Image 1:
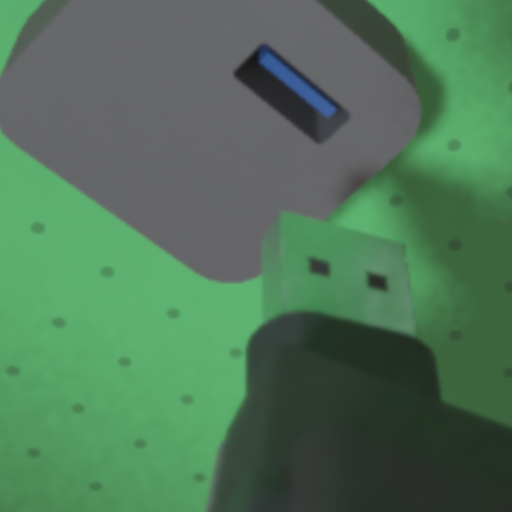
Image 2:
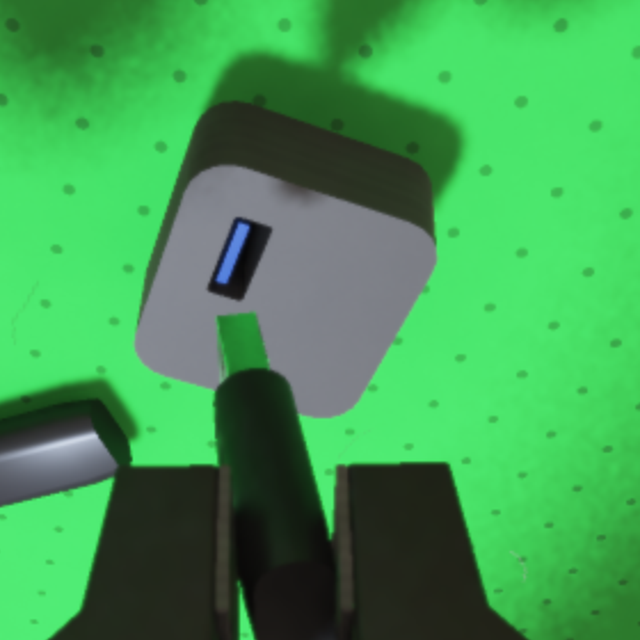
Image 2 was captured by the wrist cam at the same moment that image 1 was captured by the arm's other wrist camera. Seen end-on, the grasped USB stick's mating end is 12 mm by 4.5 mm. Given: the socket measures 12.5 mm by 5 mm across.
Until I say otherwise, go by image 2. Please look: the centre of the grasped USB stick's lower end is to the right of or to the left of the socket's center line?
right
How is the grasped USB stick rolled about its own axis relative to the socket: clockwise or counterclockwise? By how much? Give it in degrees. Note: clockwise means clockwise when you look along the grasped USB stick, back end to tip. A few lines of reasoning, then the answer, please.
Across its tip, its midline runs from (218, 359) to (257, 355)
Matched to the socket, that would run from (219, 353) to (256, 361)
So it's rolled about 20° counterclockwise
Answer: 20° counterclockwise
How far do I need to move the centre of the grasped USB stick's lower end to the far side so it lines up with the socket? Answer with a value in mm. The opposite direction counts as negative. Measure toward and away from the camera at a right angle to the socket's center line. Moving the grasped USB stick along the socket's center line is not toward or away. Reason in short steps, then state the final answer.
Image 2: tip at (238, 357), socket at (238, 260)
Image 1: tip at (333, 241), socket at (292, 95)
Let g be the gap along the axis, d the offset away from image 2's camera, and s the offset to the right in image 2
s ≈ 0.9 mm
In image 2 it looks 10.6 mm out along the axis: 0.61 g + 0.79 d = 10.6
In image 1 it looks 12.9 mm out along the axis: 0.46 g - 0.45 d + 0.77 s = 12.9
Solving: g = 22.6 mm, d = -4.0 mm
Answer: 4.0
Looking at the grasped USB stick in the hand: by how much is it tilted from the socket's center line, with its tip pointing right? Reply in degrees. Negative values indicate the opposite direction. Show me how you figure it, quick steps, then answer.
Tip at (238, 357)
30 mm back along its center line: (280, 545)
If it were straight, that would be at (220, 568)
The difference has a component of 56.8 px right
At about 10.45 px/mm, that's 56.8 / 10.45 = 5.4 mm
Its back end leans asin(5.4 / 30) = 10° that way, so its tip points left
Answer: -10
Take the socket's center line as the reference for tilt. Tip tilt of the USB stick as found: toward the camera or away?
As found, the tip is tilted 7° away from the camera.
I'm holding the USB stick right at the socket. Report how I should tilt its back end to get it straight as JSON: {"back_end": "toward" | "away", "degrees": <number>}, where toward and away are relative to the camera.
{"back_end": "away", "degrees": 7}
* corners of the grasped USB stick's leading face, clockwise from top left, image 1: (279, 207), (406, 241), (383, 273), (260, 241)
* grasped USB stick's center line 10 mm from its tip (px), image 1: (340, 331)
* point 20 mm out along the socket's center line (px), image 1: (296, 199)
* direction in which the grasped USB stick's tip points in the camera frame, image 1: [-0.08, -0.68, 0.73]
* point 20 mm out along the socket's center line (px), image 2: (229, 368)
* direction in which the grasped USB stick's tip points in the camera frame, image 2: [-0.16, -0.71, 0.69]
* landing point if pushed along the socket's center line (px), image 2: (248, 233)
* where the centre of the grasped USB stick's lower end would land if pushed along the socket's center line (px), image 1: (323, 118)
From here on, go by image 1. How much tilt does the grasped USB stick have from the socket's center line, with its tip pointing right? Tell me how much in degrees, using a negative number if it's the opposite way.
0
